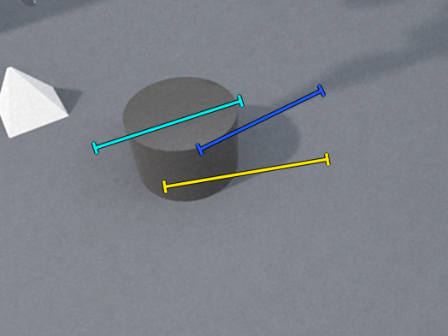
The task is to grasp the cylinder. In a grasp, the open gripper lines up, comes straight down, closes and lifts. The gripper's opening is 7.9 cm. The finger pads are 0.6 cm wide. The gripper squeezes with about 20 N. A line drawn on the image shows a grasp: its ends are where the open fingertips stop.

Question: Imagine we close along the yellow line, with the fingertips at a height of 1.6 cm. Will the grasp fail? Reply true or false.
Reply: true
